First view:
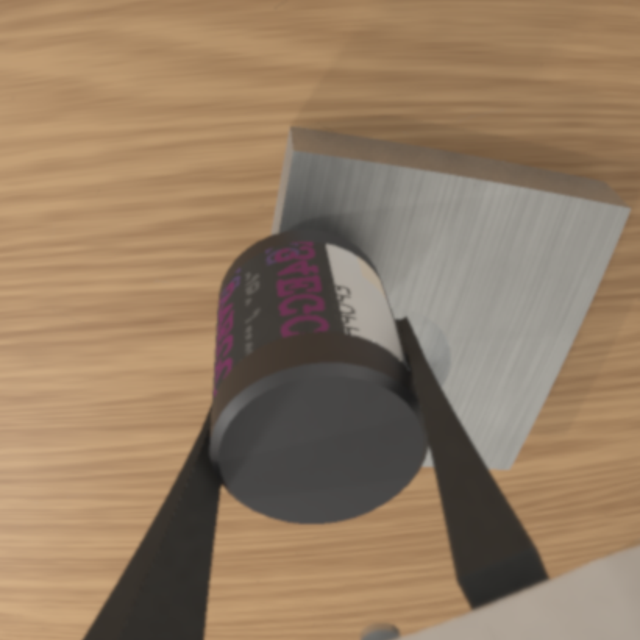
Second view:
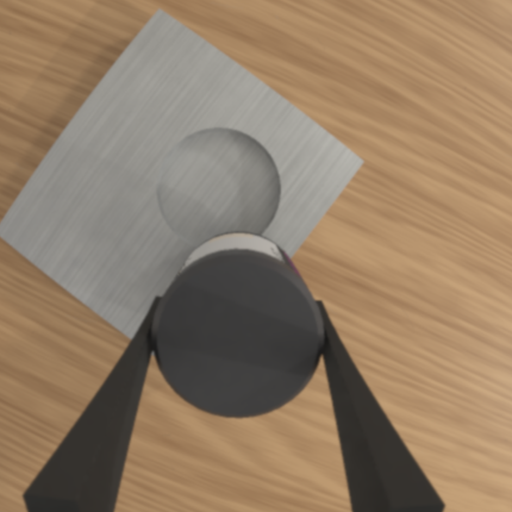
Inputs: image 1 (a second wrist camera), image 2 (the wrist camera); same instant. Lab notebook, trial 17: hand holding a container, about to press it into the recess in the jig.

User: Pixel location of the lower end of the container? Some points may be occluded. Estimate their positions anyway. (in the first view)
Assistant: (300, 301)
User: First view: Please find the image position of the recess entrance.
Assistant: (377, 368)
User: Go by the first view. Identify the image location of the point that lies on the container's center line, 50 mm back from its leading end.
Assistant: (314, 402)
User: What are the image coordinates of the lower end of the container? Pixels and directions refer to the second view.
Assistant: (238, 291)
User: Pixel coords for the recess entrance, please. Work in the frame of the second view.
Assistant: (218, 189)
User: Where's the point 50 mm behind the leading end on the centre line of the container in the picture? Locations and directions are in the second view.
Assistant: (238, 323)
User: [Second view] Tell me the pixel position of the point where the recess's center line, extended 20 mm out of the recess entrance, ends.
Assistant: (218, 188)
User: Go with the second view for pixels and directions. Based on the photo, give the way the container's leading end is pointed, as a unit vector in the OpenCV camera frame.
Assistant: [0.01, -0.13, 0.99]
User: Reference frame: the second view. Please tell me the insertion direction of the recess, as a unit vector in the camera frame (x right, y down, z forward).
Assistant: [-0.03, -0.09, 1.00]
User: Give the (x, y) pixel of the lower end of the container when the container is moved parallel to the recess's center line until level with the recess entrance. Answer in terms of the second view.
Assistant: (238, 289)
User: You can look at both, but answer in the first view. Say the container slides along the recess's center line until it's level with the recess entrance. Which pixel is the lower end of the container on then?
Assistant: (299, 290)
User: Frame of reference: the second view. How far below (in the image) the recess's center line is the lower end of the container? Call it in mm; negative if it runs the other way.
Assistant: 43.3
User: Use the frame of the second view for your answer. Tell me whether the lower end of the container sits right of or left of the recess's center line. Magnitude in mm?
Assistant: right, 8.4 mm
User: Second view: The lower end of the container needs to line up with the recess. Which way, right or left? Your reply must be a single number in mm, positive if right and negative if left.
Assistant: -8.4
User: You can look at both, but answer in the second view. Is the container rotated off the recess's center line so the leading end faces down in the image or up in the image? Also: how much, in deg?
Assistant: up, 3 degrees
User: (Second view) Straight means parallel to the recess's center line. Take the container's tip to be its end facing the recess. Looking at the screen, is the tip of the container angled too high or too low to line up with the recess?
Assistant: Too high
